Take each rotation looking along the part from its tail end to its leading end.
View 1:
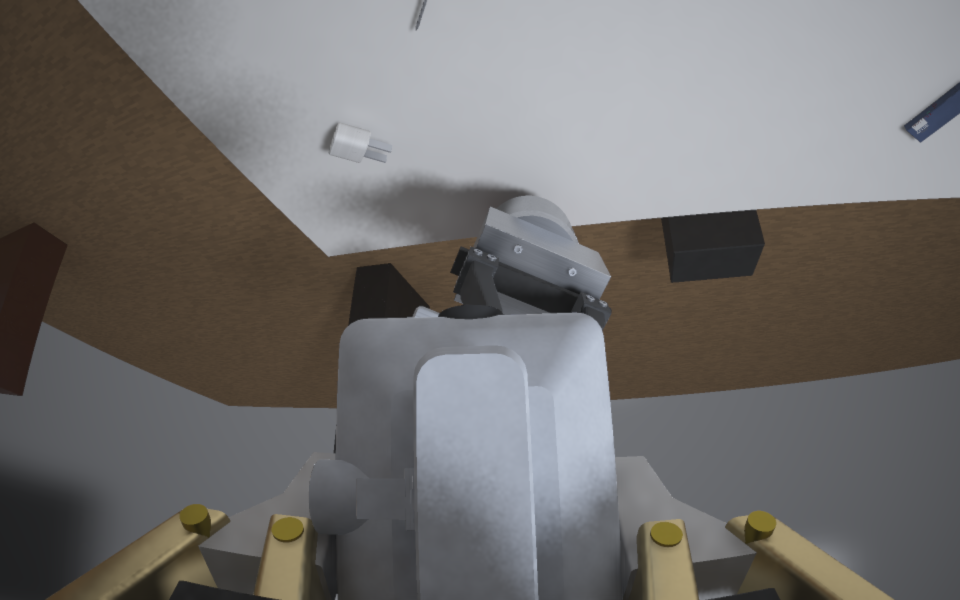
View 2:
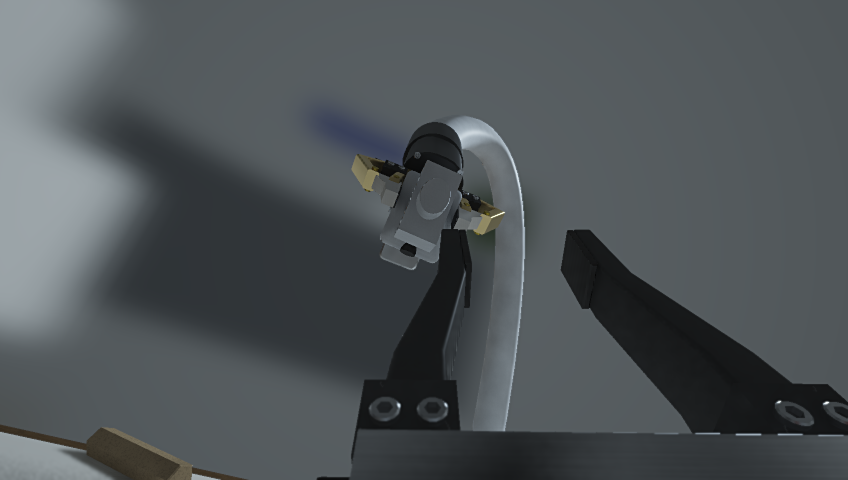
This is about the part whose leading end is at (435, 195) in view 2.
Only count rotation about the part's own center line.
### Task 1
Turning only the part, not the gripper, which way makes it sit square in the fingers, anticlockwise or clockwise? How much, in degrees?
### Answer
3 degrees clockwise
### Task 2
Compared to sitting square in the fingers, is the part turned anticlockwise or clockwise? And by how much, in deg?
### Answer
3 degrees anticlockwise
